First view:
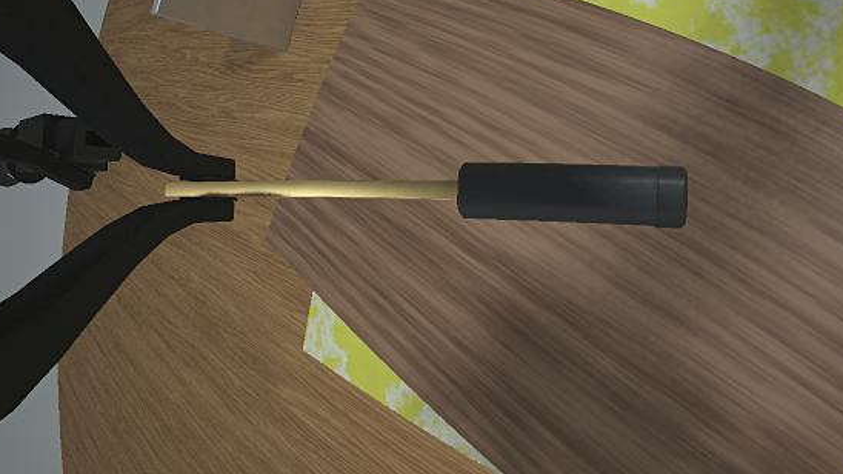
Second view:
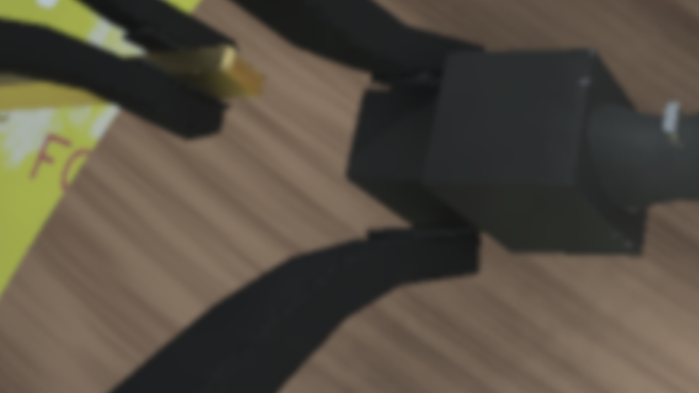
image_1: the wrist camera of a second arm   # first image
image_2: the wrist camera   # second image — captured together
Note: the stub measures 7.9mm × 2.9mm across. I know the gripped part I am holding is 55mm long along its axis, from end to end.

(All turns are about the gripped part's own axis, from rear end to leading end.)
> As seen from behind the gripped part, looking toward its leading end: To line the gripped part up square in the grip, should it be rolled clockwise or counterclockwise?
counterclockwise
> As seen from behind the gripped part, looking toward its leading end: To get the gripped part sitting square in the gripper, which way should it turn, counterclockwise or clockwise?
counterclockwise
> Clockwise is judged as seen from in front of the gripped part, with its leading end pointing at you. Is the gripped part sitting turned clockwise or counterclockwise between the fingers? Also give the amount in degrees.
counterclockwise, 20°
